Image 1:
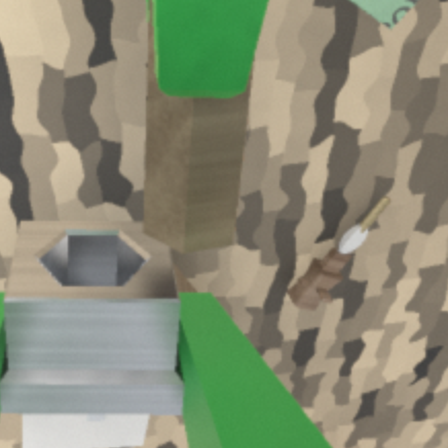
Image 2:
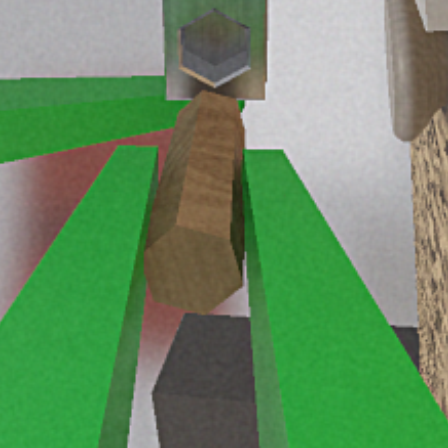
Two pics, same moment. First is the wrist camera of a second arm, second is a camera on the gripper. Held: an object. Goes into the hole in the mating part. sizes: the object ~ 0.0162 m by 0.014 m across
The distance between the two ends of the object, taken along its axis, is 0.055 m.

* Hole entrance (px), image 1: (92, 255)
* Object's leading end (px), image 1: (190, 225)
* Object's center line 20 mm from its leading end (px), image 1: (198, 110)
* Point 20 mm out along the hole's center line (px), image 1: (93, 146)
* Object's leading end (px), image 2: (211, 121)
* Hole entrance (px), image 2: (214, 48)
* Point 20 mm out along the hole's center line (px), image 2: (212, 79)
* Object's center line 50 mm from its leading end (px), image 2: (193, 249)
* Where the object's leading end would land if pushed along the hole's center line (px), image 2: (212, 110)
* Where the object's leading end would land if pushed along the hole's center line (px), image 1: (187, 258)

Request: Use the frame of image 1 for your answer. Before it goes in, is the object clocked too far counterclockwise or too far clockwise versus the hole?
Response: counterclockwise

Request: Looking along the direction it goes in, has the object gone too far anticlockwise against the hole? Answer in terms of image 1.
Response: Yes

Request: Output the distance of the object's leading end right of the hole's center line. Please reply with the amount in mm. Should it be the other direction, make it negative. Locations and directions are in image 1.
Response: 16

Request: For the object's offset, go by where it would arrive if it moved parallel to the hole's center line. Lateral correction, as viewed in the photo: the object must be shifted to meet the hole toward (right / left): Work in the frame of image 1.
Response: Left

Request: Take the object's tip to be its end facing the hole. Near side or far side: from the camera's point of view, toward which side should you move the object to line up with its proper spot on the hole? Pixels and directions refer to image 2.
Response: Near side

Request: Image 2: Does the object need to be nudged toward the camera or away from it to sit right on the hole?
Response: Toward it
